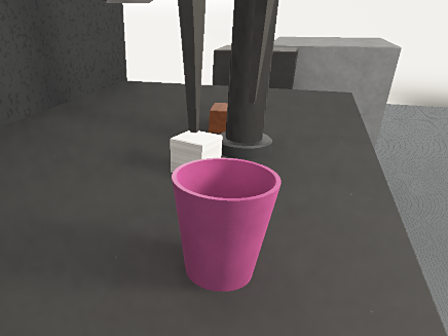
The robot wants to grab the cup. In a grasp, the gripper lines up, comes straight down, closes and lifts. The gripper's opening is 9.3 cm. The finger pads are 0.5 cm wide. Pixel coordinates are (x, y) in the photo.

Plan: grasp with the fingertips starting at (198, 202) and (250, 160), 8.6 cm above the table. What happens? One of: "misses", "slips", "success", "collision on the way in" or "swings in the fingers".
success
